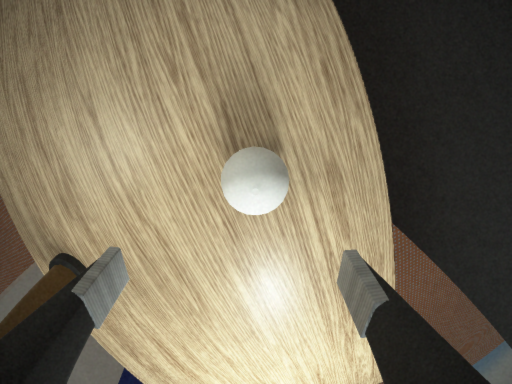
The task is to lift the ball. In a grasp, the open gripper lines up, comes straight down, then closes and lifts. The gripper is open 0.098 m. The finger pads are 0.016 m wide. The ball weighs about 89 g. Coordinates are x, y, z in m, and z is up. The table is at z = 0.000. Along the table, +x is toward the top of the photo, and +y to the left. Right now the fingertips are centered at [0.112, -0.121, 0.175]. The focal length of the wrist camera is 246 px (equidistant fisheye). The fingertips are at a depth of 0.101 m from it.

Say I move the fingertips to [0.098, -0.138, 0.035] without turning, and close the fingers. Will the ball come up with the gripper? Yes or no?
Yes

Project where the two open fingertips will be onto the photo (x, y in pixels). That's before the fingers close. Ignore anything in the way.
[209, 193] and [309, 193]

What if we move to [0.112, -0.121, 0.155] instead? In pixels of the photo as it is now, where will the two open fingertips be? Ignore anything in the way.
[141, 242] and [327, 243]

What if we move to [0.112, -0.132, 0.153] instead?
[161, 241] and [346, 240]

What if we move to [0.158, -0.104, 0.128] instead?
[123, 149] and [291, 145]

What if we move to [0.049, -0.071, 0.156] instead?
[102, 313] and [235, 329]

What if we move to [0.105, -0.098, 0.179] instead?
[89, 274] and [290, 287]

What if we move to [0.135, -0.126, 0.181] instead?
[117, 225] and [365, 226]

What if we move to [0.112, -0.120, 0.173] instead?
[126, 260] and [336, 264]

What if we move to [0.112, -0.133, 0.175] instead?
[149, 266] and [364, 264]
